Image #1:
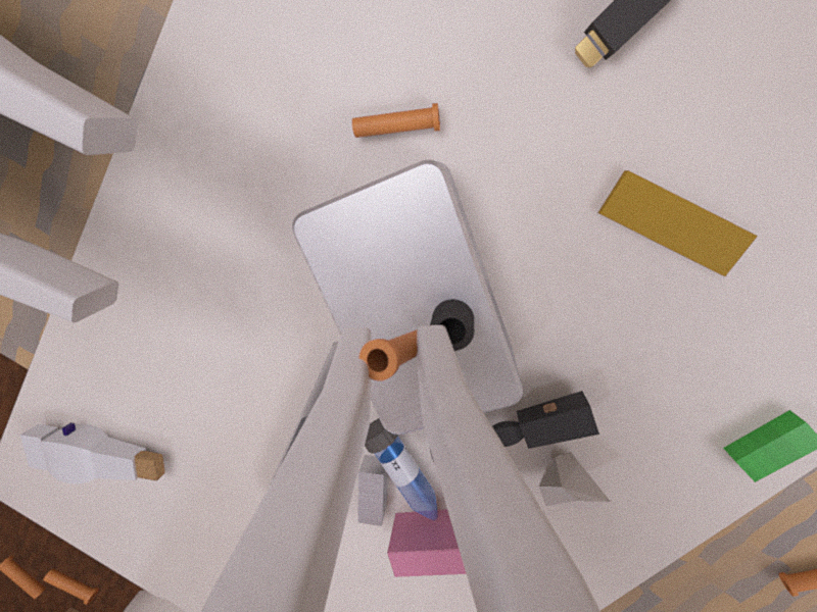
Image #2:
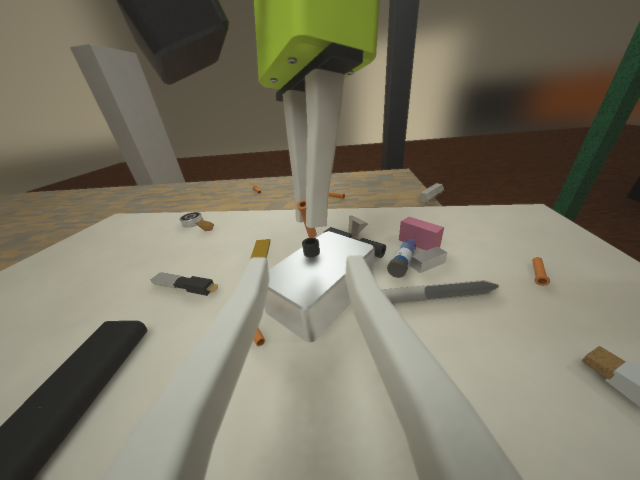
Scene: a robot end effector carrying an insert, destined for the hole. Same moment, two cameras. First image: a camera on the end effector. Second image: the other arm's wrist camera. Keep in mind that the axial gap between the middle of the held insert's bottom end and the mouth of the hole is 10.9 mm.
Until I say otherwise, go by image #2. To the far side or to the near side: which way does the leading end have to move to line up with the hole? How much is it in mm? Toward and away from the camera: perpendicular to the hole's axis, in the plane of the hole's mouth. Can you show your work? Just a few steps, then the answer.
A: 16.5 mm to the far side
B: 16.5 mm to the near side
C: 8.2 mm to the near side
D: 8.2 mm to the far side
Image #2: leading end at x=312, y=234, hole at x=310, y=241
Image #1: leading end at x=422, y=339, hole at x=451, y=331
Let g be the gap along the axis, d the offset away from image #2's camera, and s the offset to the right in image #2
s ≈ 2.4 mm
In image #2 it looks 5.2 mm out along the axis: 0.86 g + 0.51 d = 5.2
In image #1 it looks -8.5 mm across the axis (right is positive): 0.94 d - 0.34 s = -8.5
Solving: g = 10.9 mm, d = -8.2 mm
=> D
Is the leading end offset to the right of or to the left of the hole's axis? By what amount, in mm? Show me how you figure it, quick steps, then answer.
Leading end at x=312, y=234, hole at x=310, y=241
Gap along the axis ≈ 10.9 mm
Pushed straight in, it lands at x=313, y=246
Its miss has a component of 2.8 px right
Scale that way ≈ 1.19 px/mm
Offset = 2.8 / 1.19 = 2.4 mm
=> right, 2.4 mm
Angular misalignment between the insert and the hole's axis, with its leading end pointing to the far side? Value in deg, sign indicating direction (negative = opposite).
17
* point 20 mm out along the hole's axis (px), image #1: x=448, y=357
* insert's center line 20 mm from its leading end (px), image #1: x=397, y=351
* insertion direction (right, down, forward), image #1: [0.13, -0.32, 0.94]
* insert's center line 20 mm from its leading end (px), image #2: x=307, y=216
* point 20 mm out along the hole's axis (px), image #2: x=307, y=220
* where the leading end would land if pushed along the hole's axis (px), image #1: x=425, y=326
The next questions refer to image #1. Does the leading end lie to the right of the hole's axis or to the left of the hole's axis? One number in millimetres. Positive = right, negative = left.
-8.5
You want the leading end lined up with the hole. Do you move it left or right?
right
